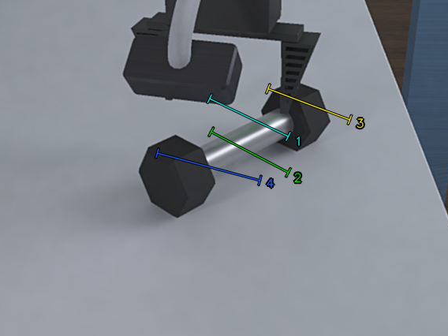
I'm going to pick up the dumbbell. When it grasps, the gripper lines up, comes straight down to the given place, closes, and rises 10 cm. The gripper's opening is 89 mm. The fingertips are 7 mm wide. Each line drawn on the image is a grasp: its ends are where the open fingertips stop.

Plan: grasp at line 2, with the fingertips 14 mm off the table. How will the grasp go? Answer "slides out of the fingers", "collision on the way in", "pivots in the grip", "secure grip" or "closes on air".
secure grip
